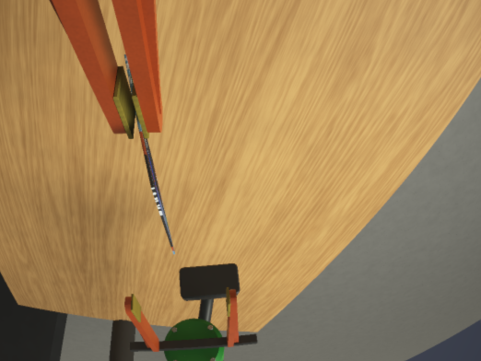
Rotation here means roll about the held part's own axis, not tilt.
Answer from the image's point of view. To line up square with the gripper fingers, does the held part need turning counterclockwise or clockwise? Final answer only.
Clockwise
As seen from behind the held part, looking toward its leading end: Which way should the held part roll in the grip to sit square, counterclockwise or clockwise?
Clockwise
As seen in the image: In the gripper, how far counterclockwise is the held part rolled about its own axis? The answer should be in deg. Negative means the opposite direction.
14
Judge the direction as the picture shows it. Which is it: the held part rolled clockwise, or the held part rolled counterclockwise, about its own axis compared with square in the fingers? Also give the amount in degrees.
14 degrees counterclockwise
